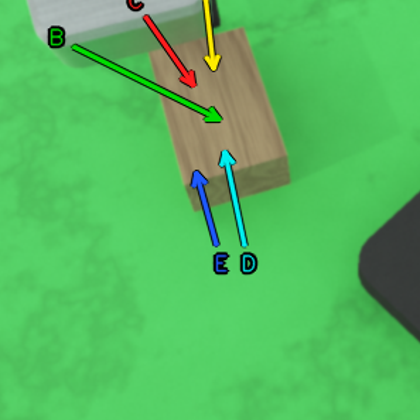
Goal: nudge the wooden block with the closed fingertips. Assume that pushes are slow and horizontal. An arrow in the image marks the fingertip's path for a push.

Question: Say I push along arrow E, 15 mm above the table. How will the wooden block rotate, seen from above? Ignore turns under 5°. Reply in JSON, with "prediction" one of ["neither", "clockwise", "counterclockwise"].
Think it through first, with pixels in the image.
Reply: The push goes from [216, 244] to [196, 173].
In the image, it goes mostly up.
The center of mass is at [219, 117]. Projected to the push's height, it's at [216, 108].
The push's line passes left of the center of mass.
Pushing up, left of the center of mass, turns it clockwise.
Answer: {"prediction": "clockwise"}
